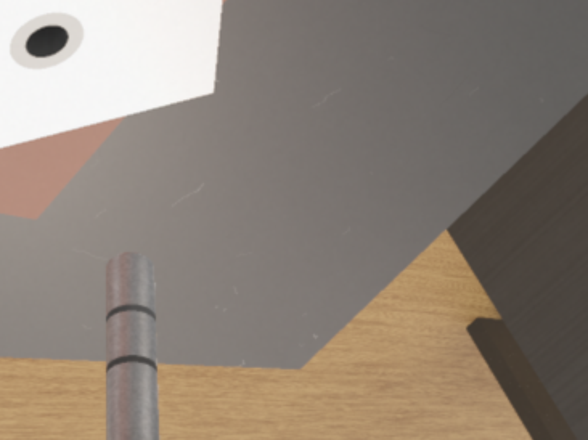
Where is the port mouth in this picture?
[47, 41]
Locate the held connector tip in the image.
[130, 261]
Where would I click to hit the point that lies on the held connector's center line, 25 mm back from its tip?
[132, 430]
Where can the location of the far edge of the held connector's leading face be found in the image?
[133, 271]
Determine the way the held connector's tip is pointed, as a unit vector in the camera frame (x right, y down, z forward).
[-0.02, -0.74, 0.67]
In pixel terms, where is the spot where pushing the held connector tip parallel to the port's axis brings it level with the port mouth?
[49, 72]
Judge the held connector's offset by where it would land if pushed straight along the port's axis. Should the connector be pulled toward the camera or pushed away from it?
pulled
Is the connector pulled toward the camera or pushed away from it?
pushed
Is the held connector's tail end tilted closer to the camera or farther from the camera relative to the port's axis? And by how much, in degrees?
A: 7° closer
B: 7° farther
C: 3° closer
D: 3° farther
A
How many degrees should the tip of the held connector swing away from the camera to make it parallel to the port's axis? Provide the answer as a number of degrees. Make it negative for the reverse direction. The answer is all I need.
-7
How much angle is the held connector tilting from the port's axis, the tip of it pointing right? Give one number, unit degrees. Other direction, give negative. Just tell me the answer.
18
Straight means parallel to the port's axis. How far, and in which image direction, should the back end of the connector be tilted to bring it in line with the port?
18° to the right
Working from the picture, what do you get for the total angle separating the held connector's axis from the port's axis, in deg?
19°
